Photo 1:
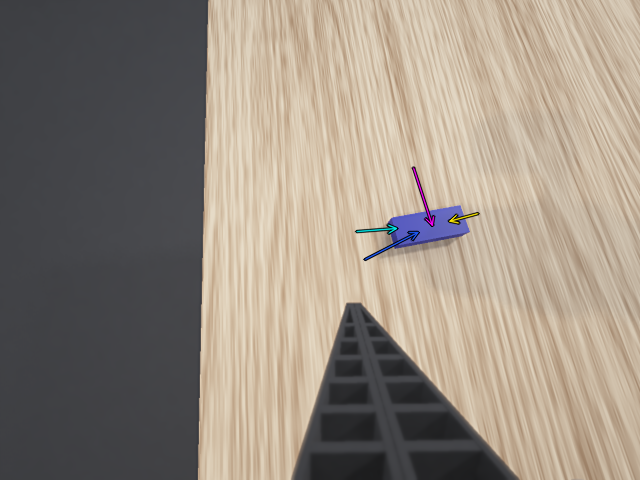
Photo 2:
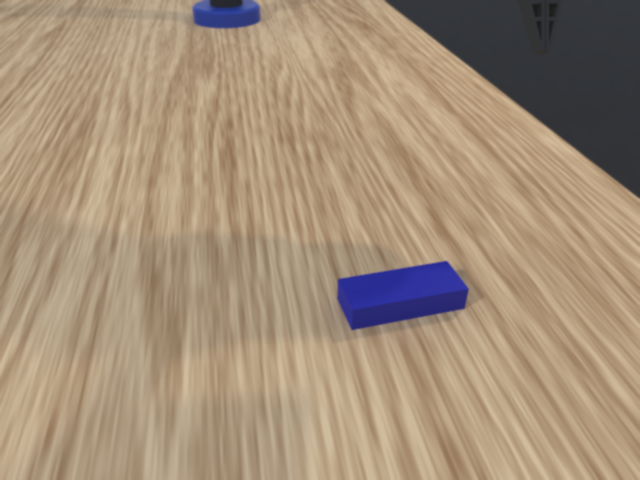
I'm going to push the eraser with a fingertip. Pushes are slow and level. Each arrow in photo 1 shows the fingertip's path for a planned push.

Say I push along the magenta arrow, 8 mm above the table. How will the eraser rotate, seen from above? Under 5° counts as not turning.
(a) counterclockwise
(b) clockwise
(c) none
b
